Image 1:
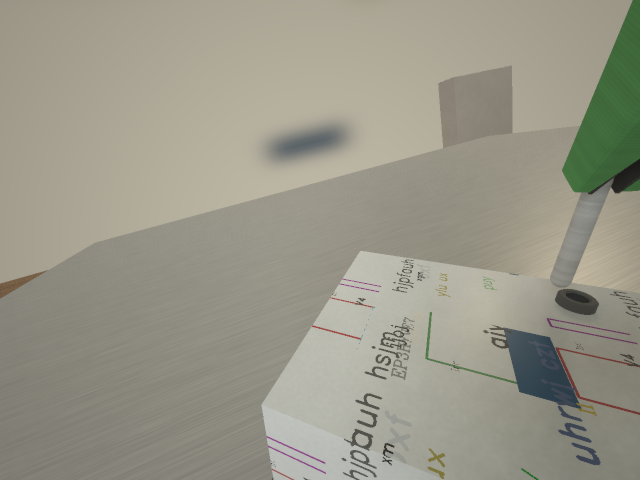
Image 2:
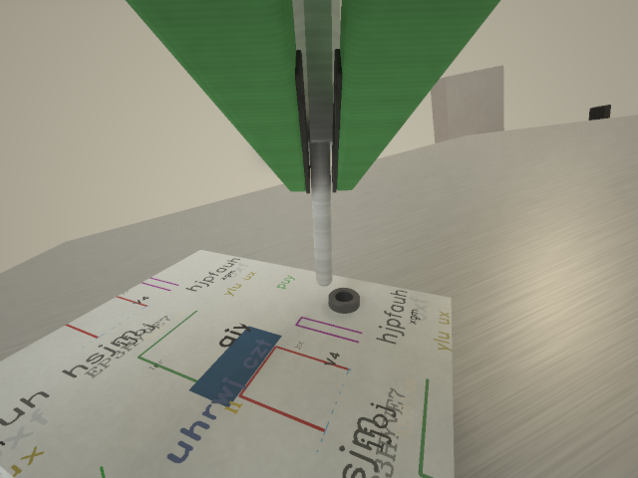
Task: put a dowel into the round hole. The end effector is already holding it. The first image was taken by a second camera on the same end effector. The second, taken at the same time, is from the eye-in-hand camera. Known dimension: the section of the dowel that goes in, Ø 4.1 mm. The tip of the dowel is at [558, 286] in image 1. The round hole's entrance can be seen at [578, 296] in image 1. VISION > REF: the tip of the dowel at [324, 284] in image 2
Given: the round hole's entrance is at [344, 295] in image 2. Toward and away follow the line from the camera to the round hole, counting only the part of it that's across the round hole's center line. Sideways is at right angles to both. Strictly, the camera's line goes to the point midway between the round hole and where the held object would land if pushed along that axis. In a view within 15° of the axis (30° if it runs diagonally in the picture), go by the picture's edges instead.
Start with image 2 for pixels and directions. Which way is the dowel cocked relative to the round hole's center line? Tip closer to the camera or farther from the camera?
Farther
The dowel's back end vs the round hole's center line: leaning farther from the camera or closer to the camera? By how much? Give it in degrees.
Closer, 2 deg
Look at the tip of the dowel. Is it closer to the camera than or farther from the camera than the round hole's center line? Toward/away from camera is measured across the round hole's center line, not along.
Farther
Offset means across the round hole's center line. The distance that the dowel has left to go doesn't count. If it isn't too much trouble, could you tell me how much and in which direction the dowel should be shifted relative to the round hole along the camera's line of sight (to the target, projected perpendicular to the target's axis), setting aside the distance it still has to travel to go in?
1 mm toward the camera
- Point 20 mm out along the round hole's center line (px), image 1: [609, 219]
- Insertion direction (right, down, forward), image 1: [0.03, 0.91, 0.40]
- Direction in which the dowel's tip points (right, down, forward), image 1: [0.04, 0.90, 0.43]
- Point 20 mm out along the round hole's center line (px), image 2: [344, 218]
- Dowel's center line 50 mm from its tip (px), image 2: [315, 39]
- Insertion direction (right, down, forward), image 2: [0.03, 0.91, 0.40]
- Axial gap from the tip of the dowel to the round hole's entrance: 2 mm
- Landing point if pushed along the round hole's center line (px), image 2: [324, 293]
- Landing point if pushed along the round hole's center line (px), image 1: [554, 294]
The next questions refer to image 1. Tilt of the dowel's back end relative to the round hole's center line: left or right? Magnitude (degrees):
Right, 1 deg
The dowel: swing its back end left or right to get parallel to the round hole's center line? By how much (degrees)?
Left, 1 deg
